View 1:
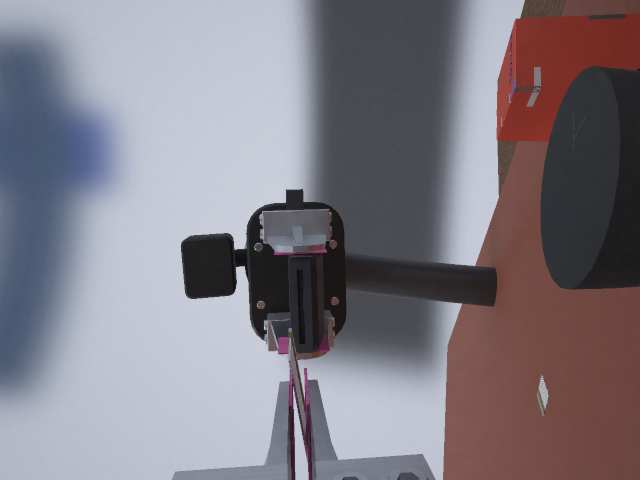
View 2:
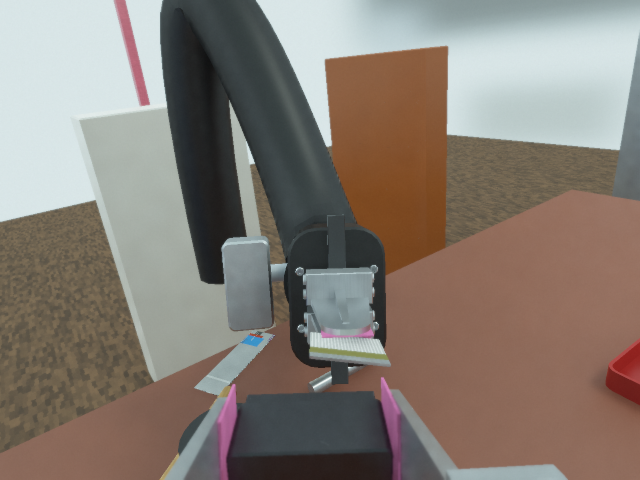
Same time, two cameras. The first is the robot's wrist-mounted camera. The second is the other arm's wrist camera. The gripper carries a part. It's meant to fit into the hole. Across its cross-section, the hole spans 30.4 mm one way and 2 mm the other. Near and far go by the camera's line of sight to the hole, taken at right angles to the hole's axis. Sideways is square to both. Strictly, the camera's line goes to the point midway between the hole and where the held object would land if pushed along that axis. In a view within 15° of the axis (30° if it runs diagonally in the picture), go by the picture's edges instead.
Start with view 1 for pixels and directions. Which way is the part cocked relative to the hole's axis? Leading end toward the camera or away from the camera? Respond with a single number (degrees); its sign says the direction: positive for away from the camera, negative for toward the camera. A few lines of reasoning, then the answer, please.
Leading end at [297, 370]
20 mm back along its center line: [298, 398]
If it were straight, that would be at [284, 398]
The difference has a component of 7.4 px toward the camera
At about 3.22 px/mm, that's 7.4 / 3.22 = 2.3 mm
Its rear end leans asin(2.3 / 20) = 7° that way, so its leading end points away from the camera
Final answer: 7
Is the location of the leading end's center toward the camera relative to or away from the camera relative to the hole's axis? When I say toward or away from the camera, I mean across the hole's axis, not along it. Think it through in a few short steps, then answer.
View 1: leading end at [297, 370], hole at [301, 307]
View 2: leading end at [350, 361], hole at [311, 405]
Let g be the gap along the axis, d the offset away from view 1's camera, and s the offset to the right in view 1
s ≈ 10.3 mm
In view 1 it looks 17.4 mm out along the axis: 0.33 g + 0.94 d - 0.09 s = 17.4
In view 2 it looks 14.7 mm out along the axis: 0.62 g + 0.43 d - 0.65 s = 14.7
Solving: g = 27.7 mm, d = 9.8 mm
Final answer: Away
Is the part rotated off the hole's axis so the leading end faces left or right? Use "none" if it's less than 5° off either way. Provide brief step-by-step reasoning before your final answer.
Leading end at [297, 370]
20 mm back along its center line: [298, 398]
If it were straight, that would be at [284, 398]
The difference has a component of 12.3 px right
At about 3.49 px/mm, that's 12.3 / 3.49 = 3.5 mm
Its rear end leans asin(3.5 / 20) = 10° that way, so its leading end points left
Final answer: Left
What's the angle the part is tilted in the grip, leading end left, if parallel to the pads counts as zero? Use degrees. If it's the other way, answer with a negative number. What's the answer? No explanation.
0
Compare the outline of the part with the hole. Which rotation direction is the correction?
Clockwise
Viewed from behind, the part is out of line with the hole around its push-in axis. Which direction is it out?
Counterclockwise
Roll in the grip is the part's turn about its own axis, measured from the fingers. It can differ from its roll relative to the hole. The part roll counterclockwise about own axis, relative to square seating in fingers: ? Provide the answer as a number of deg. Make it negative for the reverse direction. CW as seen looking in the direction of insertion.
8
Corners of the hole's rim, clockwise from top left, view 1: [297, 269], [302, 269], [304, 344], [299, 344]
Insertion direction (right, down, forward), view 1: [0.14, -0.10, 0.98]
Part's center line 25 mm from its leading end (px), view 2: [345, 338]
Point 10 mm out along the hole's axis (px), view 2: [311, 384]
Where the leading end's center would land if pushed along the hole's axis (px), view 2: [357, 414]
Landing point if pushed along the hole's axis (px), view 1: [311, 341]
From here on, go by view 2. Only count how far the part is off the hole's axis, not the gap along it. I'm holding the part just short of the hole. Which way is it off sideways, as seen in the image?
Right.
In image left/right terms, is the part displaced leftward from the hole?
No
